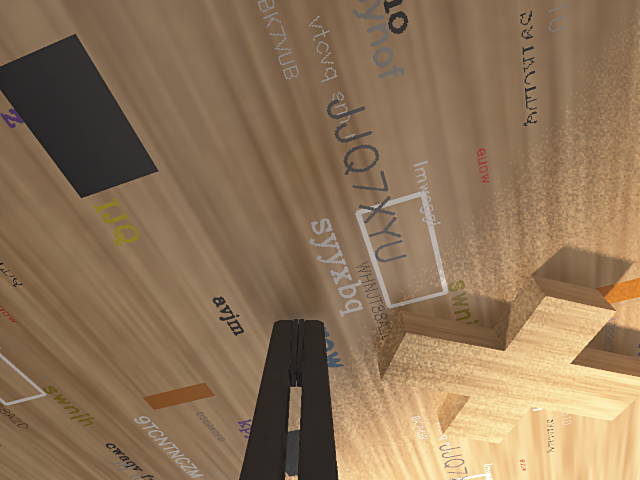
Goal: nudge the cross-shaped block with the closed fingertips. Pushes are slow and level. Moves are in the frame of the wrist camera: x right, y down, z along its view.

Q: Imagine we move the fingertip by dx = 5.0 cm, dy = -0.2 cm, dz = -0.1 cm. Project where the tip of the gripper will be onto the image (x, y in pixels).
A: (437, 320)

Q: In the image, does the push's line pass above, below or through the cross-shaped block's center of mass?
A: Above it

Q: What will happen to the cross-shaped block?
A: It slides, and turns clockwise by about 10° (seen from above).
